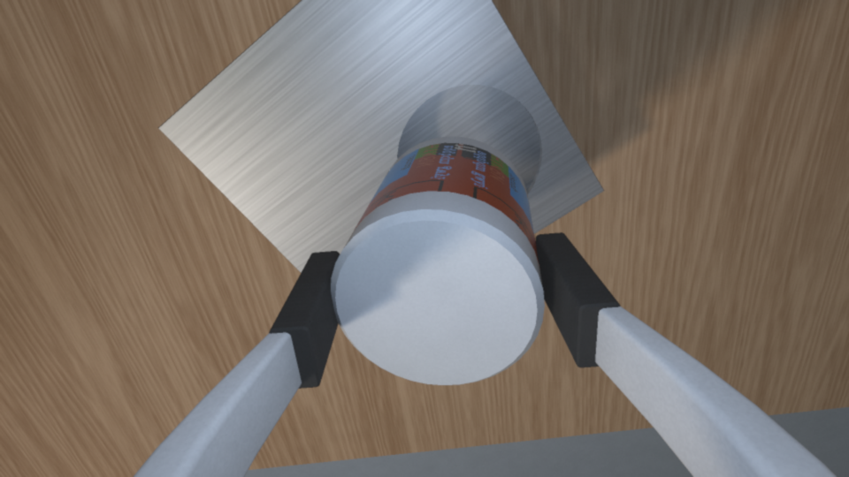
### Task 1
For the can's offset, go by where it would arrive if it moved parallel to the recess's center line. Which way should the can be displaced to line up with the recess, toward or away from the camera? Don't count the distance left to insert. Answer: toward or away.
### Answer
toward
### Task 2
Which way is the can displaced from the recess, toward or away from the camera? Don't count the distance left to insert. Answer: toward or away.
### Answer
away
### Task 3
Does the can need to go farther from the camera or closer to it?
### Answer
Closer to the camera, by 6 mm.
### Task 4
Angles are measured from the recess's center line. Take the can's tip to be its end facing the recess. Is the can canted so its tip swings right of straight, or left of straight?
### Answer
Right
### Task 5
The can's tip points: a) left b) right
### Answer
b
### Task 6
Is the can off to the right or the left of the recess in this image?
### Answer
The left
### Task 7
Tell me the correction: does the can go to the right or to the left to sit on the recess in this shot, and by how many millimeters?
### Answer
To the right, 12 millimeters
